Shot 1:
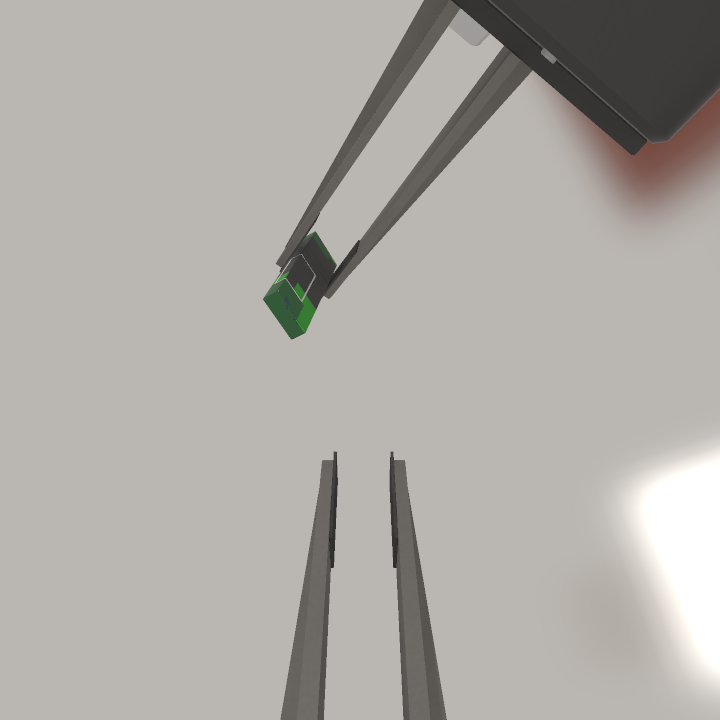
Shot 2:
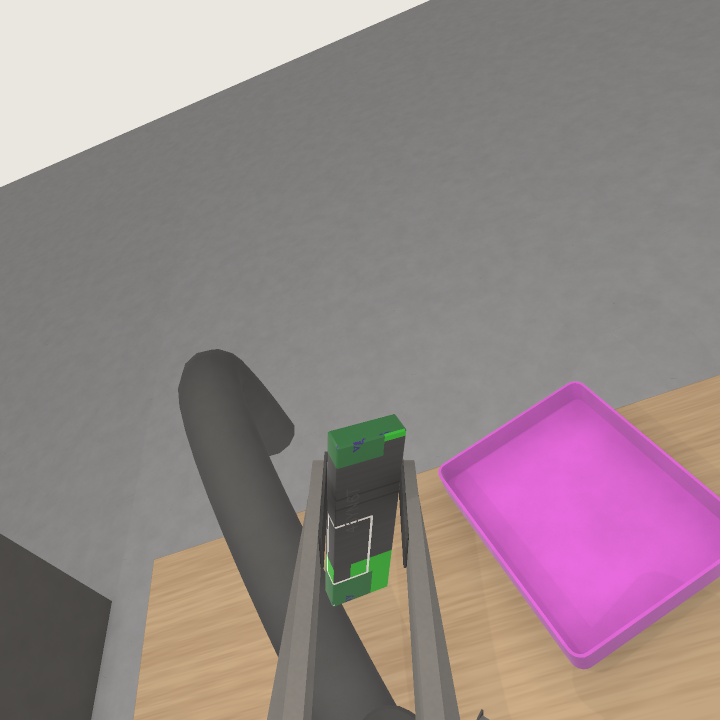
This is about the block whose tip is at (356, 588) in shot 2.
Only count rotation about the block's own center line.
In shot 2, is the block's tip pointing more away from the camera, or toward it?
Away
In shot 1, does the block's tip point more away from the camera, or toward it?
Toward
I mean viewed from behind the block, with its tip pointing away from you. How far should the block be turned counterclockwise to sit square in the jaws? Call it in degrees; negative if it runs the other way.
-24
